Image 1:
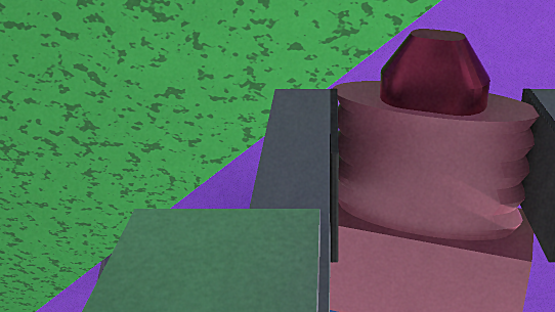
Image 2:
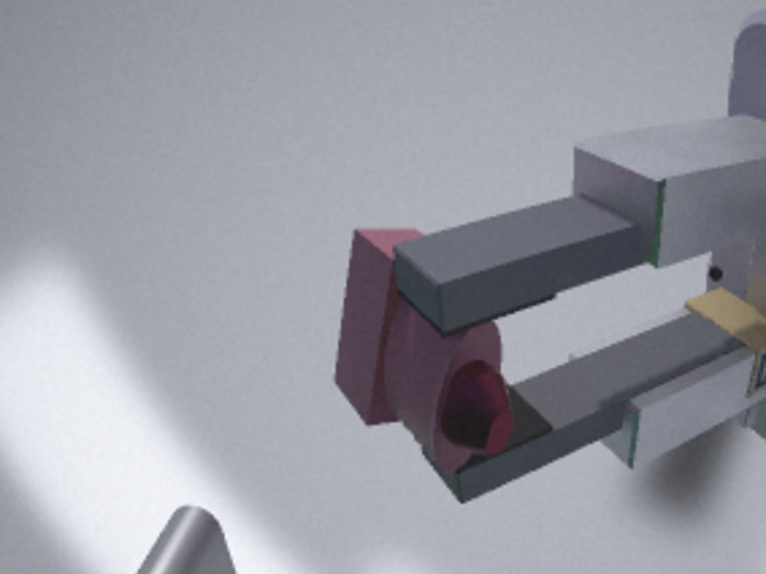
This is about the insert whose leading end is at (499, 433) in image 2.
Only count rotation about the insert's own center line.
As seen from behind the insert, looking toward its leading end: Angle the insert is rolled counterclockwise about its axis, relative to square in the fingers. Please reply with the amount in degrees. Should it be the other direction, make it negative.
18
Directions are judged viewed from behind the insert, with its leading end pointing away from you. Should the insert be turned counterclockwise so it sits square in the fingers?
no
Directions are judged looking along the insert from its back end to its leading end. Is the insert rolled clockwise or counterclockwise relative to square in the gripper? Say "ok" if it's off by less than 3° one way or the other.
counterclockwise
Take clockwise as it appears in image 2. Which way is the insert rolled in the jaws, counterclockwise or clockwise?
clockwise
